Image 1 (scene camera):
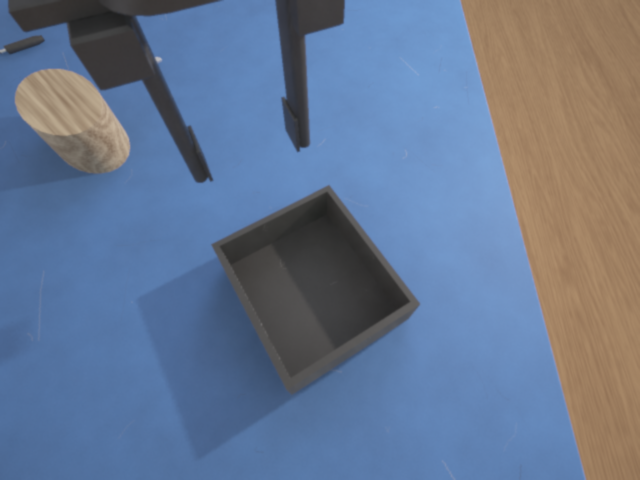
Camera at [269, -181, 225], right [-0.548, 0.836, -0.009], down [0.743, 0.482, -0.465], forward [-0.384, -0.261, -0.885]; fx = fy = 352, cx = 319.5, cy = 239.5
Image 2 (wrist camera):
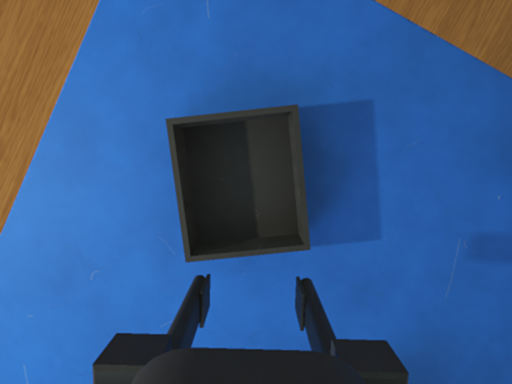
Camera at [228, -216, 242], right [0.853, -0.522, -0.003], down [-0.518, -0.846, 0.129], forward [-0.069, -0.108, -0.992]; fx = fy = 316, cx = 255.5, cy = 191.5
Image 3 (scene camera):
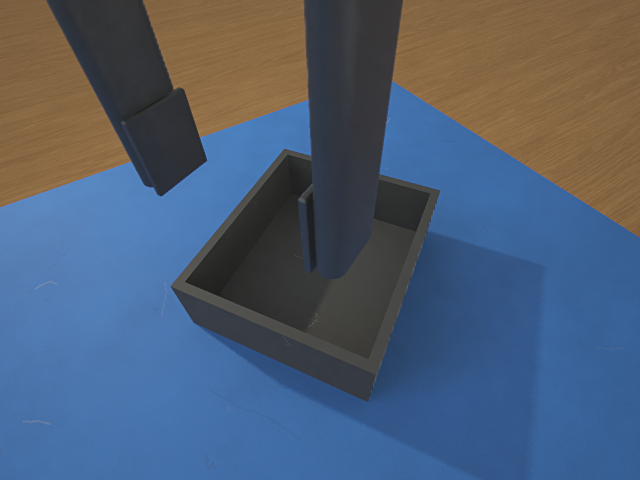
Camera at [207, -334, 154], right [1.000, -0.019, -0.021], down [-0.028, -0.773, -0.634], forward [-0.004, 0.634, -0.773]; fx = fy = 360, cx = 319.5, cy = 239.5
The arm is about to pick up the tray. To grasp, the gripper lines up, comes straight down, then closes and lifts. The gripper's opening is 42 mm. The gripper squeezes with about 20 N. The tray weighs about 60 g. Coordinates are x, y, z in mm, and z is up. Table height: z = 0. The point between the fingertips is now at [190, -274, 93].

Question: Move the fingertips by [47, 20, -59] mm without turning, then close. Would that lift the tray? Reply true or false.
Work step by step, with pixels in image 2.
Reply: Open fingertips: [267, 191] and [330, 192]
Their height above the table: 35 mm
Way in: clear.
Between the pads: nothing. They close 2 mm short of it.
Answer: false

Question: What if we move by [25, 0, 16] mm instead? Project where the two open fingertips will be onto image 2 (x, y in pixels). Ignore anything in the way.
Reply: [253, 277] and [349, 279]

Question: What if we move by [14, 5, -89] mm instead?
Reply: [238, 225] and [293, 226]

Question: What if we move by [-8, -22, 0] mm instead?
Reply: [220, 332] and [303, 334]

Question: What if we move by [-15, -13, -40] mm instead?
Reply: [210, 291] and [277, 292]

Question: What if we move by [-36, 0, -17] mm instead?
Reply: [159, 308] and [235, 310]

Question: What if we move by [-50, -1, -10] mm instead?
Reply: [135, 329] and [214, 331]

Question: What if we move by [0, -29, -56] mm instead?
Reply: [245, 288] and [307, 290]

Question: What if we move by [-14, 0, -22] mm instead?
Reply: [195, 284] and [270, 286]
